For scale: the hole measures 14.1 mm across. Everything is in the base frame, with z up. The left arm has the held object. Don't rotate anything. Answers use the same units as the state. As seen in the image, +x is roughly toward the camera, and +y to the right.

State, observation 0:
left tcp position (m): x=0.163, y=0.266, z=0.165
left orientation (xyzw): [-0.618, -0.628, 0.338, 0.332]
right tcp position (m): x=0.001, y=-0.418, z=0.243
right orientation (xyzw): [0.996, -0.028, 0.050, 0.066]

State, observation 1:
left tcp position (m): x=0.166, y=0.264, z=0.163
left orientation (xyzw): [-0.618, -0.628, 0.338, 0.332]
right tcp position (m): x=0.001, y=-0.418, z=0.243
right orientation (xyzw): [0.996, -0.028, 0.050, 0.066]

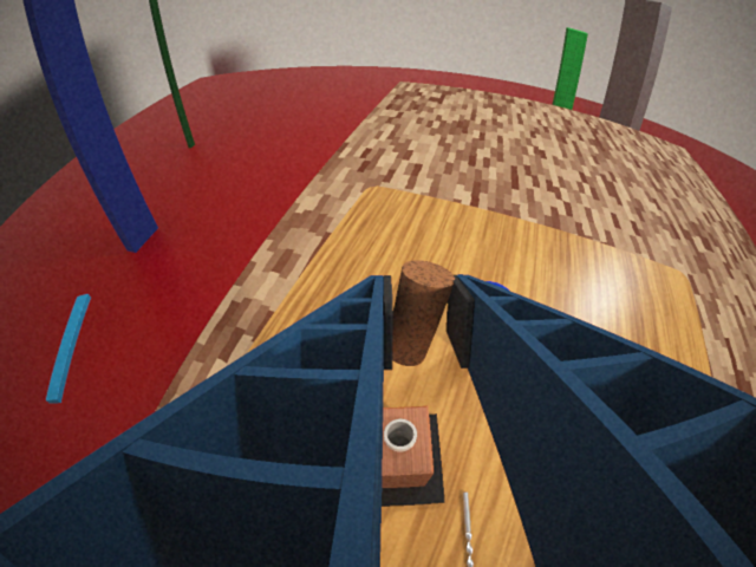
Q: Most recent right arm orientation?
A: [0.996, -0.028, 0.050, 0.066]
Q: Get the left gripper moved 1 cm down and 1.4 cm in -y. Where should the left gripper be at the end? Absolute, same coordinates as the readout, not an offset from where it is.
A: x=0.166, y=0.250, z=0.153
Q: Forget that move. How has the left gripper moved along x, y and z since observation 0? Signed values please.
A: x=0.003, y=-0.002, z=-0.002
